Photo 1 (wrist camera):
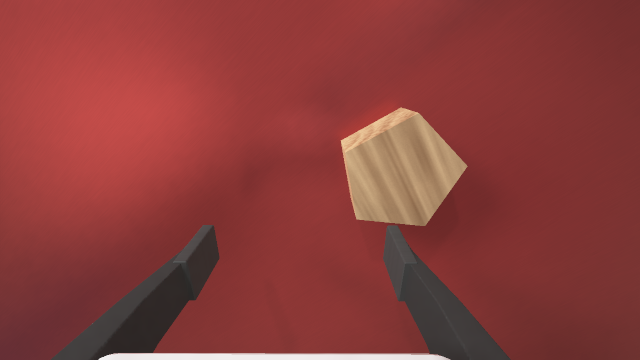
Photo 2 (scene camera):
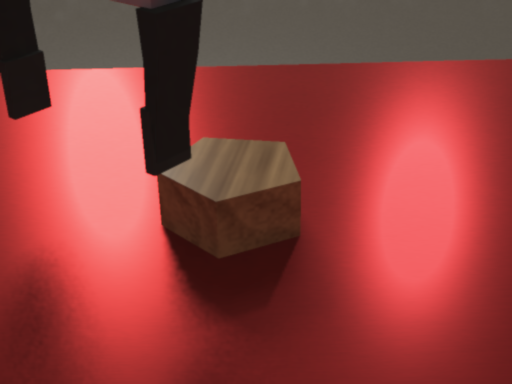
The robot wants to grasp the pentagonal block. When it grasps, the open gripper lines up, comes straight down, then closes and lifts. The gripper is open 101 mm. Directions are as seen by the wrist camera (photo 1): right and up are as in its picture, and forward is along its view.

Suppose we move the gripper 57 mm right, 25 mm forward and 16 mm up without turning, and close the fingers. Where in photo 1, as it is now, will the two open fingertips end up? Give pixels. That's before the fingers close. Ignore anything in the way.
(313, 209) and (456, 210)

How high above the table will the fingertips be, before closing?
14 mm

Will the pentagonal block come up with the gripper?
Yes.

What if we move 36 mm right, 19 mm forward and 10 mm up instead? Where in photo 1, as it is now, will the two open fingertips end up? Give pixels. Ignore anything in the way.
(282, 220) and (430, 221)

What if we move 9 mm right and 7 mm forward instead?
(236, 239) and (396, 239)

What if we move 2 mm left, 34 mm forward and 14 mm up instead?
(234, 211) and (370, 211)

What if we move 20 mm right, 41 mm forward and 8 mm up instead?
(265, 218) and (396, 219)

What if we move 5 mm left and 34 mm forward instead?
(230, 230) and (366, 230)
